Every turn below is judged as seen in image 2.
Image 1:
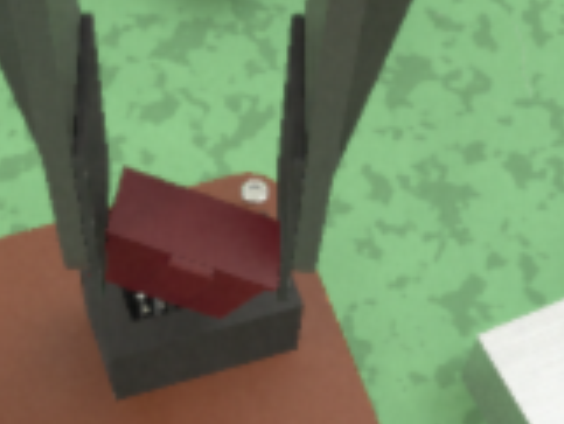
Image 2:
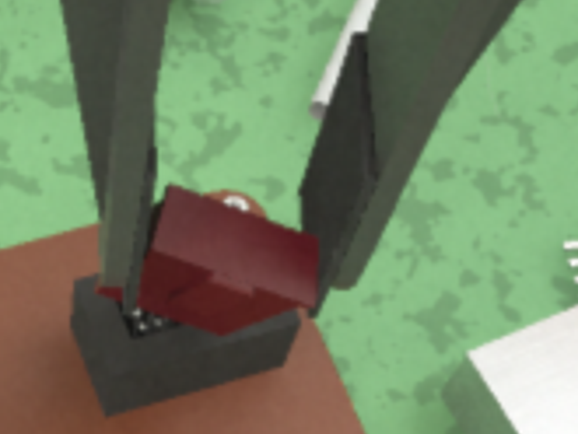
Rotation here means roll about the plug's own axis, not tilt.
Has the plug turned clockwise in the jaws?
yes
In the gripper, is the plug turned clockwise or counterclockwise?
clockwise
